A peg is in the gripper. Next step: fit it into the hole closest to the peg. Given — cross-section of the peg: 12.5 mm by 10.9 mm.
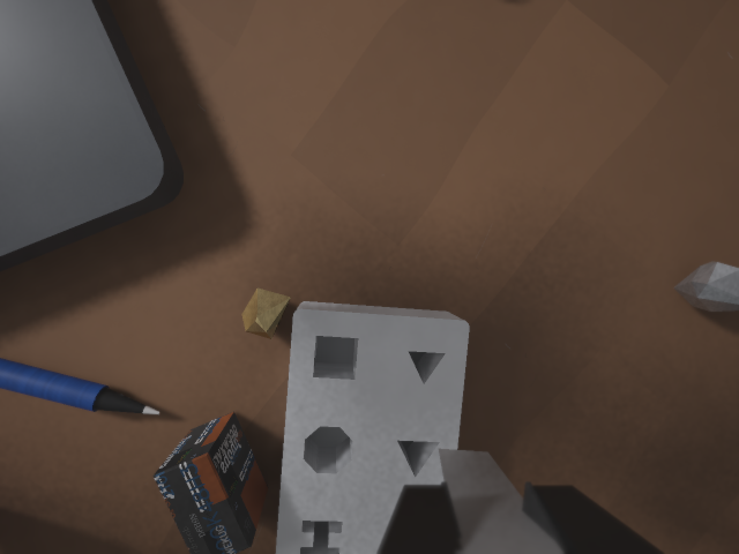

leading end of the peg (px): (463, 465)
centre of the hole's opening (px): (425, 363)
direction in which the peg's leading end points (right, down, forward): [0.13, 0.22, 0.97]
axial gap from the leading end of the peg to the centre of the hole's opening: 52.7 mm
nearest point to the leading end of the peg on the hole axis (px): (473, 421)
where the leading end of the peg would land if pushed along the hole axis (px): (419, 392)
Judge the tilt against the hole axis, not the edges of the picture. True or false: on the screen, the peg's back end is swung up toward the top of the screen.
True
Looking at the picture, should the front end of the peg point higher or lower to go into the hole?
higher
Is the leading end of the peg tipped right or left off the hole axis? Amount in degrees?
right, 12°
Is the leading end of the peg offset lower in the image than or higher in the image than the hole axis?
lower
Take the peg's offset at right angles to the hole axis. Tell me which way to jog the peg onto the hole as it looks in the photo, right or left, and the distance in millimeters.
Right, 2.5 millimeters
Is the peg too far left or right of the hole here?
left
